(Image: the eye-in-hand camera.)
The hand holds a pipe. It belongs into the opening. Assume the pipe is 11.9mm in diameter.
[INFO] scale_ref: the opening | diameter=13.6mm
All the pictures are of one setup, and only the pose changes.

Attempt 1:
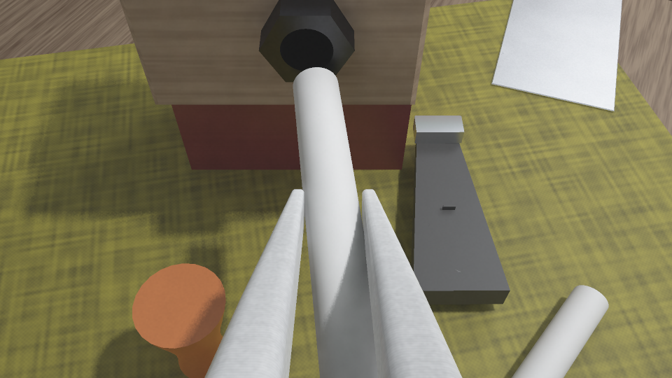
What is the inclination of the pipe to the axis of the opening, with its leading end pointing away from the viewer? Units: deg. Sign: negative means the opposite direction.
3.8
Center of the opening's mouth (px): x=306, y=50
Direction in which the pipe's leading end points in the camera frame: [-0.10, -0.76, 0.64]

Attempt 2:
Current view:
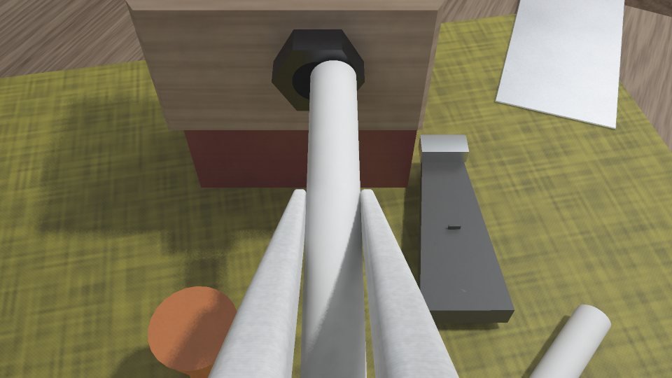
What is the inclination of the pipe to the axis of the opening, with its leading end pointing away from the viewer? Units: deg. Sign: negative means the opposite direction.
0.0
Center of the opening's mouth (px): x=318, y=82
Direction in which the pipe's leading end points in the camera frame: [0.00, -0.80, 0.60]

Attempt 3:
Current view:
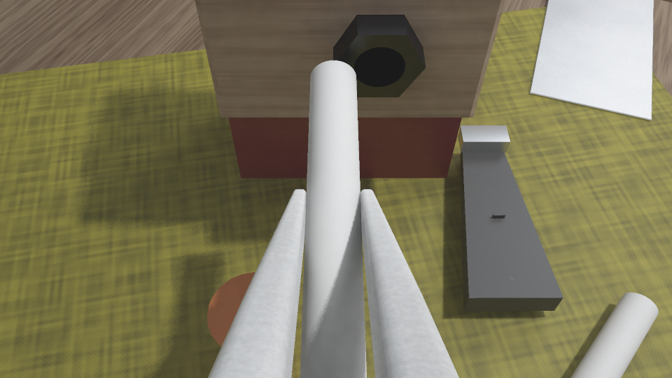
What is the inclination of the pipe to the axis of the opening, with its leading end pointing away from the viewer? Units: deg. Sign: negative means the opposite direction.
0.0
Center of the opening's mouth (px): x=379, y=67
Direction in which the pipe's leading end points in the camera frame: [0.00, -0.80, 0.60]

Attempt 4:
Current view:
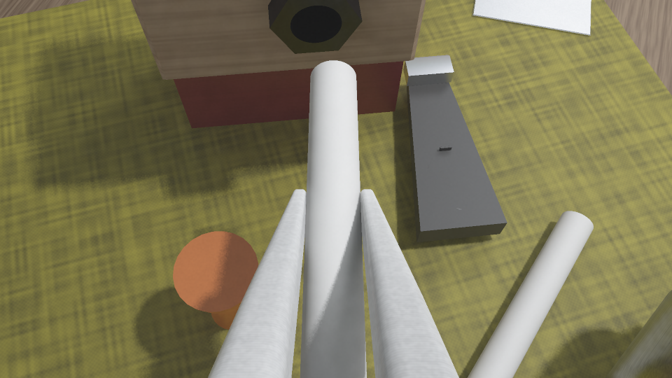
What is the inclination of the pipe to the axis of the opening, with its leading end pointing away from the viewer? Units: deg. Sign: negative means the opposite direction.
9.7
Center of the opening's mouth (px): x=316, y=24
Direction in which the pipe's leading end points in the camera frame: [0.00, -0.80, 0.60]

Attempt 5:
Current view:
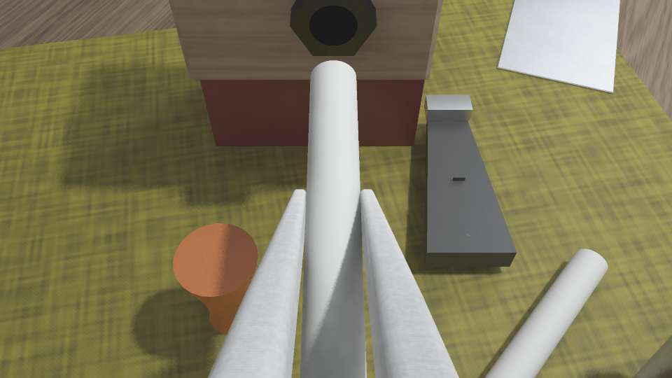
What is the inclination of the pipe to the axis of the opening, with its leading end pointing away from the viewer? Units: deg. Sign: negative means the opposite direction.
0.0
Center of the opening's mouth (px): x=333, y=26
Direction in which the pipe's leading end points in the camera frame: [0.00, -0.80, 0.60]

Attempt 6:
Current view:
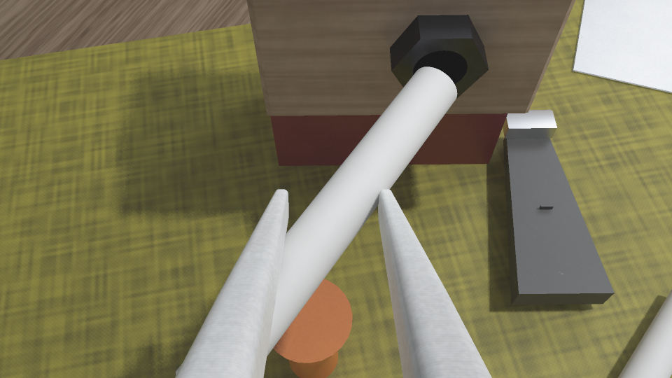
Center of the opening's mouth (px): x=440, y=70
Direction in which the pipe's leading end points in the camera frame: [0.56, -0.72, 0.41]

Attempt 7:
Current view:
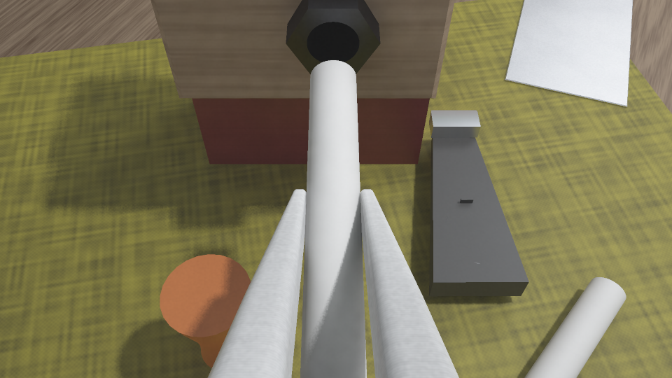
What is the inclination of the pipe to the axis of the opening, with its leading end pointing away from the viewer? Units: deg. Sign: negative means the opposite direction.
-0.1
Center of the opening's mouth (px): x=333, y=43
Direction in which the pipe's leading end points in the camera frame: [0.00, -0.80, 0.60]

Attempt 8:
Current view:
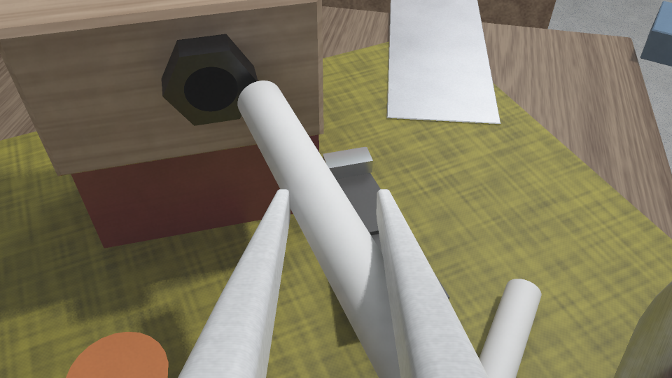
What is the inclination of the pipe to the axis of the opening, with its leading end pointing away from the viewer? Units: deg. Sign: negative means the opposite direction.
-1.2
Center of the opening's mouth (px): x=211, y=89
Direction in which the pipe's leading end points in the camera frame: [-0.40, -0.66, 0.64]
